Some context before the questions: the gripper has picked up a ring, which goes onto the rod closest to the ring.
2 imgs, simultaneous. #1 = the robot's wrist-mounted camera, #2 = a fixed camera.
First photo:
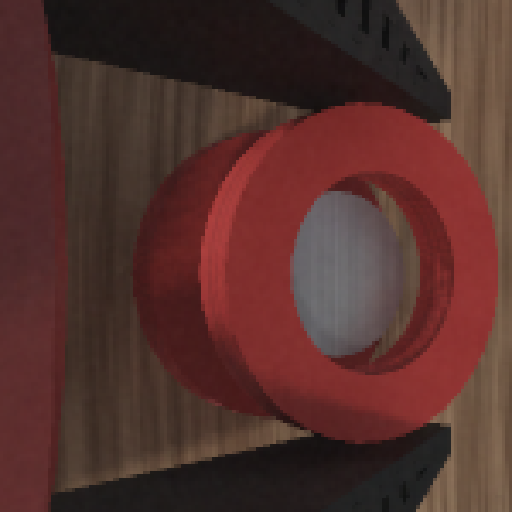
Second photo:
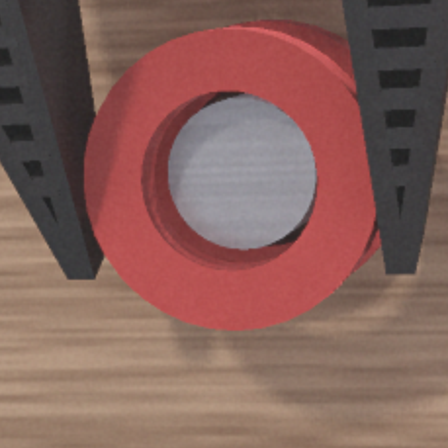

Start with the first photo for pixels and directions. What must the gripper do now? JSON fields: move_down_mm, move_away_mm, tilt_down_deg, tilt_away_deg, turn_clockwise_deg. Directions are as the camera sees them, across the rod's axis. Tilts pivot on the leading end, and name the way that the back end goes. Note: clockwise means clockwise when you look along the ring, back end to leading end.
{"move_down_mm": 0.2, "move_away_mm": -0.1, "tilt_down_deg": 0, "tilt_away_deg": 0, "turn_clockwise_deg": 0}
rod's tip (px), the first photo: [340, 273]
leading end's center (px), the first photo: [346, 272]
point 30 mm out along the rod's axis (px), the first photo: [483, 274]
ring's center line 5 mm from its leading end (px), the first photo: [366, 273]
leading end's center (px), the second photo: [240, 175]
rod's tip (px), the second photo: [241, 174]
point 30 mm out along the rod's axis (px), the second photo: [194, 196]
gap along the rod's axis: 1 mm
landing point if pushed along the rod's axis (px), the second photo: [242, 174]
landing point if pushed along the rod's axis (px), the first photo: [340, 272]
